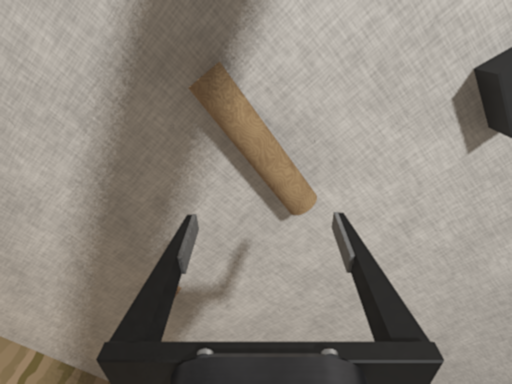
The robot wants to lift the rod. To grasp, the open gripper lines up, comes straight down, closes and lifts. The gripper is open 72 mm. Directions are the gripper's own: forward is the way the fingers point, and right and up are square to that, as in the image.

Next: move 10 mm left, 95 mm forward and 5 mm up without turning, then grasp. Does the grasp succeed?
No.

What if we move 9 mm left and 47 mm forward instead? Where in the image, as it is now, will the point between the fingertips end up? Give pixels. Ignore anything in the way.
(251, 178)

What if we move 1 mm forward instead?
(264, 219)
